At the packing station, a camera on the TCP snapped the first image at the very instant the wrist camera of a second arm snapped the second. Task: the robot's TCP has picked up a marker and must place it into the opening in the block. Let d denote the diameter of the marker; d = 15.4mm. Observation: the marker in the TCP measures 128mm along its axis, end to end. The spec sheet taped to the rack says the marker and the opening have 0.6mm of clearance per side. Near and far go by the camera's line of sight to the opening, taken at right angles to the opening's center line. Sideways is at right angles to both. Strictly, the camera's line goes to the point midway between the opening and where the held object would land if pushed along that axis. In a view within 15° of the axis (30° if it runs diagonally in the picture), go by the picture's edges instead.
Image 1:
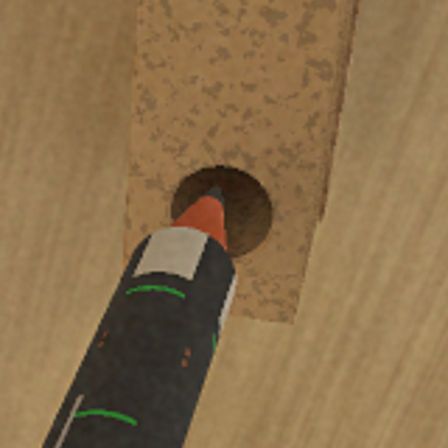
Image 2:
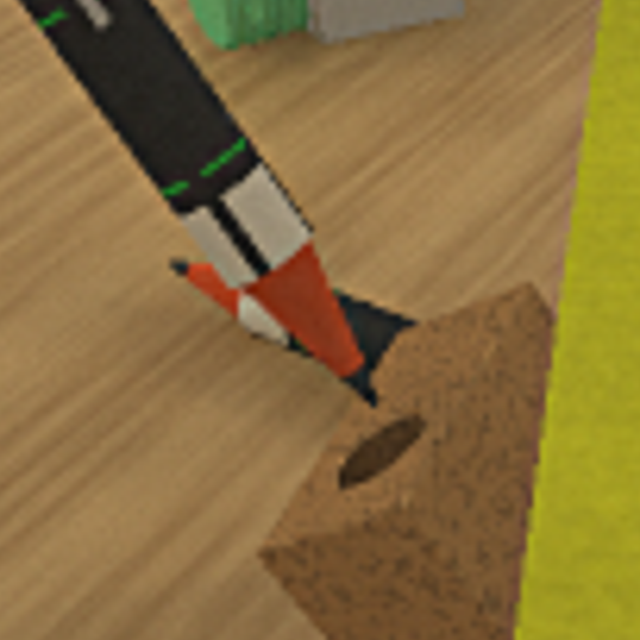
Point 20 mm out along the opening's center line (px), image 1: (199, 278)

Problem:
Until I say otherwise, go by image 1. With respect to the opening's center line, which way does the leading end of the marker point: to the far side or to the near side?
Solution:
Far side

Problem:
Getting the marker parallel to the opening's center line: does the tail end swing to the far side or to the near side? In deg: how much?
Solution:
Far side, 3 degrees

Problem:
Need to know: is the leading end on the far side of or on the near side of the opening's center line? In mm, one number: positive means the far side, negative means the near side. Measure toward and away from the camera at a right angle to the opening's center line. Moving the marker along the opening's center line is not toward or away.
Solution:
-6.1

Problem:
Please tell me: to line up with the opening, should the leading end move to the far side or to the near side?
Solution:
Far side
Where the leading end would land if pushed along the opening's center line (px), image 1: (220, 178)
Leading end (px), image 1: (216, 190)
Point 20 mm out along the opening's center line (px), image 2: (304, 351)

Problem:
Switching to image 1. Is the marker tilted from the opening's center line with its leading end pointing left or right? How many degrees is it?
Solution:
Right, 1 degree
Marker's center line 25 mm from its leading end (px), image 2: (286, 279)
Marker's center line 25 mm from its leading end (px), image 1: (186, 263)
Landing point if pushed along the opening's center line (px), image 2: (391, 423)
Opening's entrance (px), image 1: (220, 215)
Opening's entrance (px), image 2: (379, 447)
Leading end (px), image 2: (376, 404)
